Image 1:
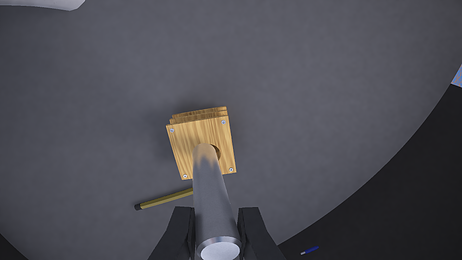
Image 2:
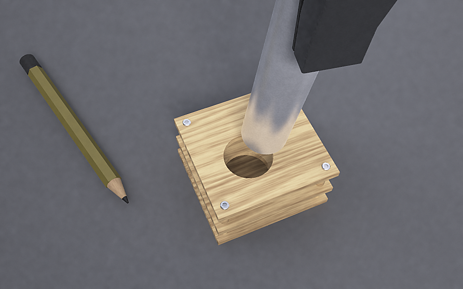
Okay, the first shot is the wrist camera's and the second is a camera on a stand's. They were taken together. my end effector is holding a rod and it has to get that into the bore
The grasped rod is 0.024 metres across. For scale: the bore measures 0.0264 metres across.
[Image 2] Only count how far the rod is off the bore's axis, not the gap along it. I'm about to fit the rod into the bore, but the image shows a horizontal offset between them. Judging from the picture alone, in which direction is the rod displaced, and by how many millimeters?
Right, 6.5 mm.
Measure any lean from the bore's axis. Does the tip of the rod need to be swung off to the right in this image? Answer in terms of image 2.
Yes.
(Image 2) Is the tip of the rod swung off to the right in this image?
No.
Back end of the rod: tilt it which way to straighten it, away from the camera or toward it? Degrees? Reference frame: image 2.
Away from the camera, 4°
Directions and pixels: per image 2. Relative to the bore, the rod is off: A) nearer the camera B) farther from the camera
B
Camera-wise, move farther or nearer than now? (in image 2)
Nearer
